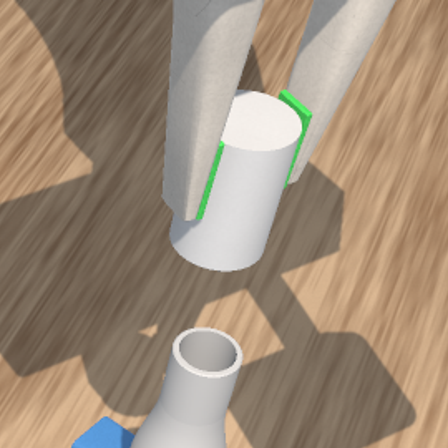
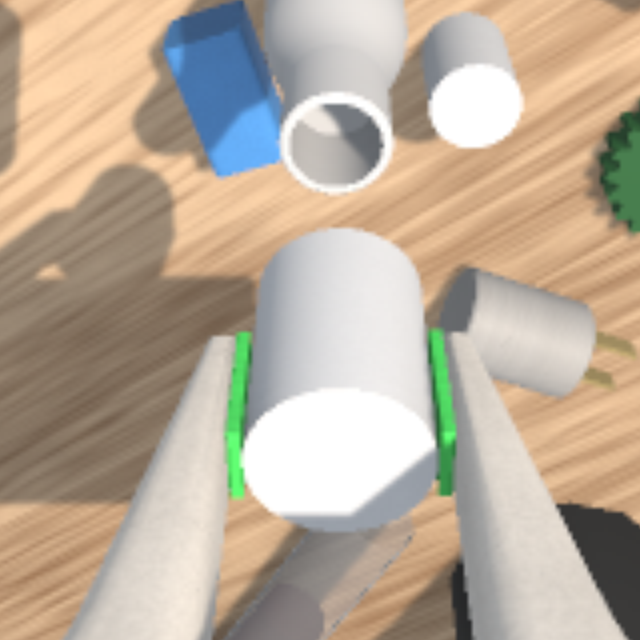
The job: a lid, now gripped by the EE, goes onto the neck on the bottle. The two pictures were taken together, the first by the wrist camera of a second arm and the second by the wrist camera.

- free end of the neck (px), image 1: (207,350)
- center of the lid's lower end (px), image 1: (216,240)
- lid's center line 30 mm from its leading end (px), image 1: (248,124)
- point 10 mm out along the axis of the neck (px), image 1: (216,320)
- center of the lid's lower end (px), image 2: (340,295)
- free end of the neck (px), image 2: (336,145)
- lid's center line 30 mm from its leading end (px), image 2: (340,456)
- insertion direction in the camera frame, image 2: [0.01, -0.58, 0.82]
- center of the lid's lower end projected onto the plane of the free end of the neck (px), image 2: (338,182)
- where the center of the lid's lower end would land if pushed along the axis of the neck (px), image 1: (191,335)

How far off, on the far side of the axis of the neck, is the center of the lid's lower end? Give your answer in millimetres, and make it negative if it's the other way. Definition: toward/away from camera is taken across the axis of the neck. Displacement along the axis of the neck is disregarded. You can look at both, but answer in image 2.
6

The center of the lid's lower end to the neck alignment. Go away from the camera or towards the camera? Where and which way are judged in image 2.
towards
